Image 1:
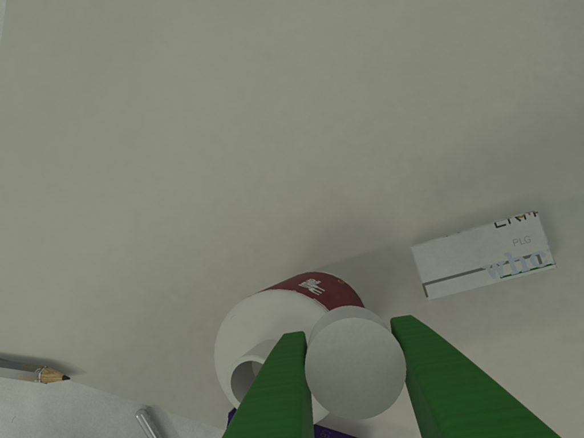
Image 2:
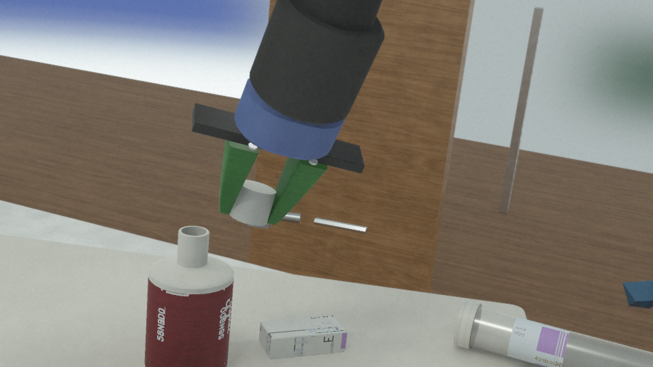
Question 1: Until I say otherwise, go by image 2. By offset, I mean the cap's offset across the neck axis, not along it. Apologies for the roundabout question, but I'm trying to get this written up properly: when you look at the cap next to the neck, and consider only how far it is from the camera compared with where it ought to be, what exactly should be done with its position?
Move it closer to the camera

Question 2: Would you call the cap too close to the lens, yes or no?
No

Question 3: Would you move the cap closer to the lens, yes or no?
Yes

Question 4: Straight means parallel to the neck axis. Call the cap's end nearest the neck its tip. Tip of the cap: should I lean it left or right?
Right.

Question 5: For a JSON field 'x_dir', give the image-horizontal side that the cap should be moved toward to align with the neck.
left

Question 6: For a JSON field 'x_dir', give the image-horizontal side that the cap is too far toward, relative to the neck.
right

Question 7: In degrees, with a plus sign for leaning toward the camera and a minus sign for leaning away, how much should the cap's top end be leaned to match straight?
+2°

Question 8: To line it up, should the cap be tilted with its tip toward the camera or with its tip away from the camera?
Tilt it 2° with its tip away from the camera.
